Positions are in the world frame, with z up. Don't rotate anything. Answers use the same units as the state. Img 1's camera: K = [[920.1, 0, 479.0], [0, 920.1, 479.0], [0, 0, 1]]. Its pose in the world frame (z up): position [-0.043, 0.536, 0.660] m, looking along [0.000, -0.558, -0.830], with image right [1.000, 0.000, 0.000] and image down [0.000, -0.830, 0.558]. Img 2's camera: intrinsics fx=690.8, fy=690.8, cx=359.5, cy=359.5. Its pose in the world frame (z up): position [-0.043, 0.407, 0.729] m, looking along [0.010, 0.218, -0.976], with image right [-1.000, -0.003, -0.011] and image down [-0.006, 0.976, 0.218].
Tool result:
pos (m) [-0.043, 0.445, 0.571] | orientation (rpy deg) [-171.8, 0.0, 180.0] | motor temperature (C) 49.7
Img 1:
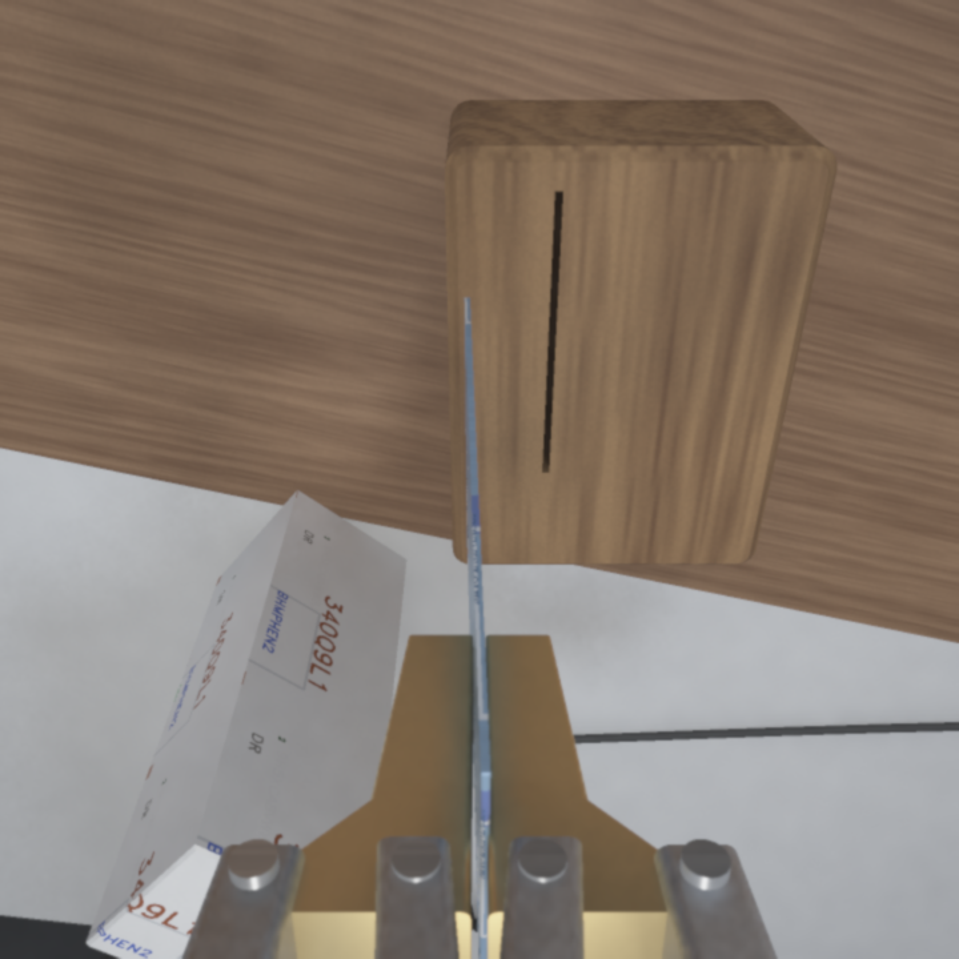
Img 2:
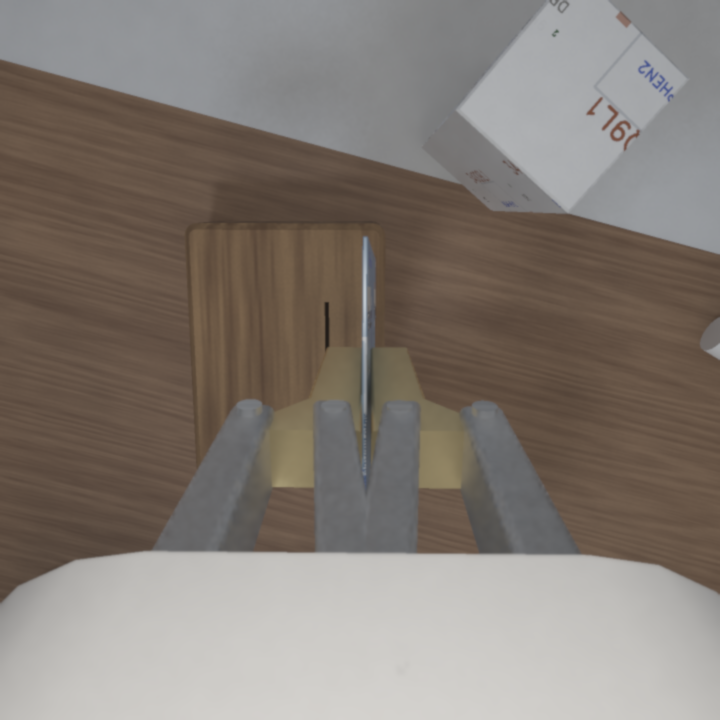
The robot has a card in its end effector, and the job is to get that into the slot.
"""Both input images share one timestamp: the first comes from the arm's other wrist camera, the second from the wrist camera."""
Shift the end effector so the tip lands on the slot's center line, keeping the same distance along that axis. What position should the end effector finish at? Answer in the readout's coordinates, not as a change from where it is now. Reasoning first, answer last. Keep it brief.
Now at [-0.043, 0.445, 0.571]
Move by [0.015, 0.014, 0.000]
x: -0.043 + 0.015 = -0.028
y: 0.445 + 0.014 = 0.459
z: 0.571 + 0.000 = 0.571
Answer: [-0.028, 0.459, 0.571]

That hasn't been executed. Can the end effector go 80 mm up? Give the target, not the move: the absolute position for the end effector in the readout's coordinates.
[-0.043, 0.445, 0.651]
